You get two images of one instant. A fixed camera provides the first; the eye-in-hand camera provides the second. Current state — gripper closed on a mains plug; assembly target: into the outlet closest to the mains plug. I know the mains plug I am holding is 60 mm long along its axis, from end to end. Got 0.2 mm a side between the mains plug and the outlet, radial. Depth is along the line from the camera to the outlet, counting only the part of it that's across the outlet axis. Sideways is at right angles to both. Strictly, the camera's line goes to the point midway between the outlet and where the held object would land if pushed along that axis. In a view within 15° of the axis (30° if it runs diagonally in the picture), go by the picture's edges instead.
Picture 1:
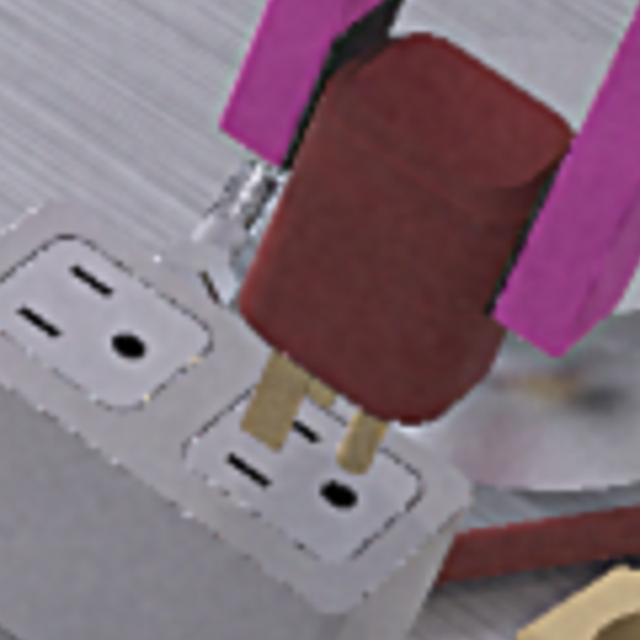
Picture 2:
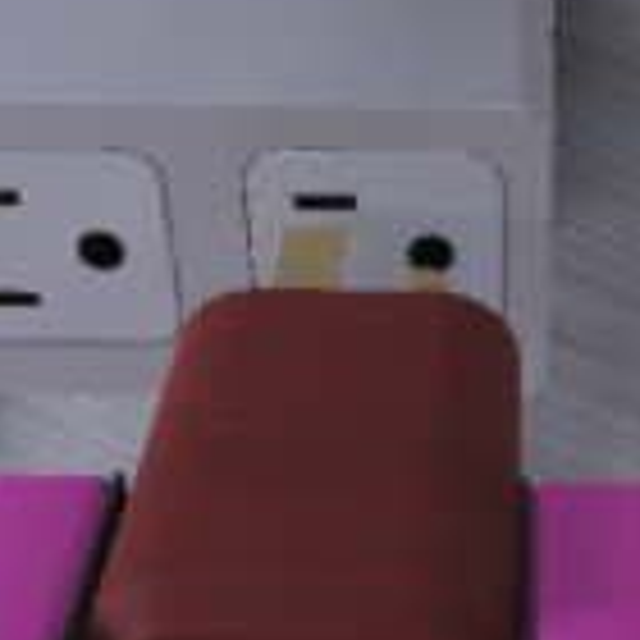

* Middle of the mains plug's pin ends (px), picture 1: x=316, y=439
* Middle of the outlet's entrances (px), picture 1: x=303, y=470
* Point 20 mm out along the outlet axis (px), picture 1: x=350, y=365
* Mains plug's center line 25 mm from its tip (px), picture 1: x=375, y=306
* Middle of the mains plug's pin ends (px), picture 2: x=370, y=284
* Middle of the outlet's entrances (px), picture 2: x=376, y=254
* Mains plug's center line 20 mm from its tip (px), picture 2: x=353, y=400
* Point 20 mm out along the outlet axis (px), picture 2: x=360, y=364
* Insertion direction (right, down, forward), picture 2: [0.01, -0.59, 0.81]
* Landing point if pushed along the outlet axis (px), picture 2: x=375, y=254
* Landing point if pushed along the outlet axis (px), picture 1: x=302, y=469
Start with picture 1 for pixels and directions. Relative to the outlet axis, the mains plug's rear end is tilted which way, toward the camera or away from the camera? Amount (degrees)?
0°
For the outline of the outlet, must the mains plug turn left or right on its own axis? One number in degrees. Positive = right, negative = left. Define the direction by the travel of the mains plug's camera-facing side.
0
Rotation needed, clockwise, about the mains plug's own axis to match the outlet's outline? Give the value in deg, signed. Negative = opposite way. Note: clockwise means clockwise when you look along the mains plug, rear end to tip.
0
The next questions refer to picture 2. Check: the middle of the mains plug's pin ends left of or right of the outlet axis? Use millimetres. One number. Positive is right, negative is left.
-0.2
